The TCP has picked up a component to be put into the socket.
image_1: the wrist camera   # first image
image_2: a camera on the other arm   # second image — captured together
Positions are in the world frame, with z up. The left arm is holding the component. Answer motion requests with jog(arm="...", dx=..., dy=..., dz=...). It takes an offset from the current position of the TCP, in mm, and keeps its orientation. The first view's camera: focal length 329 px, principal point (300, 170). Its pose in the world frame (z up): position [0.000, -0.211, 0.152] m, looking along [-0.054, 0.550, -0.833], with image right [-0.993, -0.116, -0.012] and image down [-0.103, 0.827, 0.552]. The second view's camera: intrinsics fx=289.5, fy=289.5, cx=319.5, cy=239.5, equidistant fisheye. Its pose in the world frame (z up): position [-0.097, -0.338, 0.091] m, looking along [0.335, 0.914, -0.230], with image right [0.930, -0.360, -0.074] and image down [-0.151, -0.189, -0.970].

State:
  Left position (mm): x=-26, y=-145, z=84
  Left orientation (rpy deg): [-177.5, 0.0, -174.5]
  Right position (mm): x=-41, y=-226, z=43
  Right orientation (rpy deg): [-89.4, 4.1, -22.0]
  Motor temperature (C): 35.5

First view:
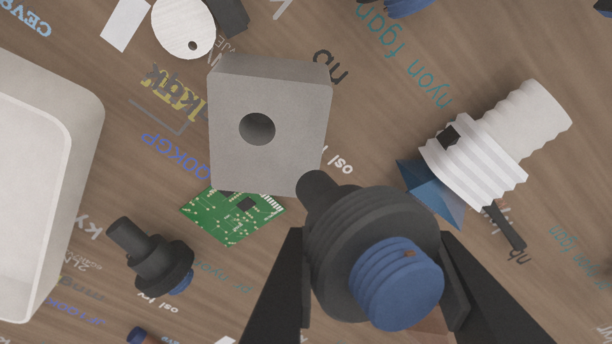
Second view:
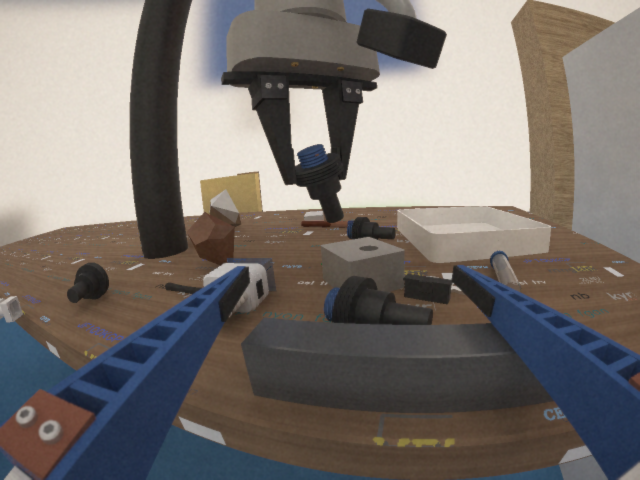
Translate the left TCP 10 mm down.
jog(arm="left", dx=0, dy=0, dz=-10)
